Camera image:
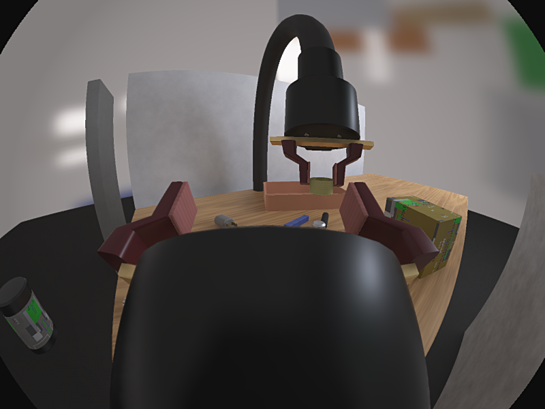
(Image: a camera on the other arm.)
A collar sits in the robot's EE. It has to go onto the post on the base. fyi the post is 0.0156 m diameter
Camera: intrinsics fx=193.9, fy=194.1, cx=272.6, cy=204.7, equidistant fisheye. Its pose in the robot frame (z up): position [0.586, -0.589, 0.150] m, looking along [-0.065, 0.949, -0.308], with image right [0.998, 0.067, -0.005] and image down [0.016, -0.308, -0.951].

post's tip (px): [318, 222]
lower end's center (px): [321, 192]
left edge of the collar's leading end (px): [309, 191]
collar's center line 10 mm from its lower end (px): [321, 183]
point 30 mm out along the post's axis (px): [320, 196]
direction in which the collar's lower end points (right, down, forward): [0.01, 0.95, 0.31]
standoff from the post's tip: 34.4 mm
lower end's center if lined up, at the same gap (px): [321, 192]
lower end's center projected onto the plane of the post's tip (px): [318, 222]

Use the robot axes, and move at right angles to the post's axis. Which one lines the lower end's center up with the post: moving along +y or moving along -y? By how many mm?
Unclear from this view: probably between 4.0 mm -y and 8.0 mm +y. I'd look again from closer, or from another side.

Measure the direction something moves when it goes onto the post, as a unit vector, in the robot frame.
[0.00, 0.00, -1.00]

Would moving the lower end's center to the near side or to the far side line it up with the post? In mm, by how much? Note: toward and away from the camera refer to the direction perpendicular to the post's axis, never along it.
Hard to tell from this view: probably between 9.0 mm to the near side and 4.0 mm to the far side. I'd look again from closer, or from another side.

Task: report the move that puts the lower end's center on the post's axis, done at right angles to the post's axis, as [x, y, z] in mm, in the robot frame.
[-0.2, -0.8, 0.0]
